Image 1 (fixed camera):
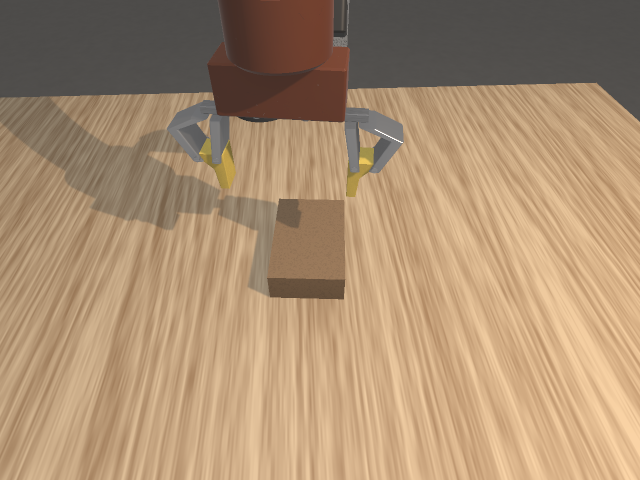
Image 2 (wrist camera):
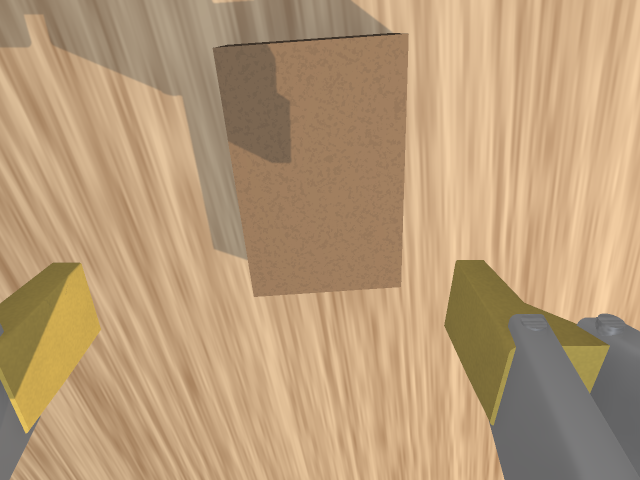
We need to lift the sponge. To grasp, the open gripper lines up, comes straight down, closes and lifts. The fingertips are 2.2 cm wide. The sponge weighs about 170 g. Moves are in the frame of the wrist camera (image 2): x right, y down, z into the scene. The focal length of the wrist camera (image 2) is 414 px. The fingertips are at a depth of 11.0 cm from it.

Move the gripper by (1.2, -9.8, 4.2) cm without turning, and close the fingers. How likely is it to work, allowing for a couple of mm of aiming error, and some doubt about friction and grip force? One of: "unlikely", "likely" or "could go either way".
could go either way

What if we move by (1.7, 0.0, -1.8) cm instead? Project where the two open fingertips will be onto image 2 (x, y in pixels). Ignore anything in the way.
(123, 309) and (550, 305)

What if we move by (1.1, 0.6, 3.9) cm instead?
(182, 299) and (445, 297)

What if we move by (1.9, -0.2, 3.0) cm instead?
(196, 279) and (477, 277)

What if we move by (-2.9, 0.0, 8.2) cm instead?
(126, 273) and (332, 271)

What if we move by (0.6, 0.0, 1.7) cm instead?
(141, 290) and (450, 287)

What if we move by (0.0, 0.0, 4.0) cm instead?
(153, 282) and (415, 280)
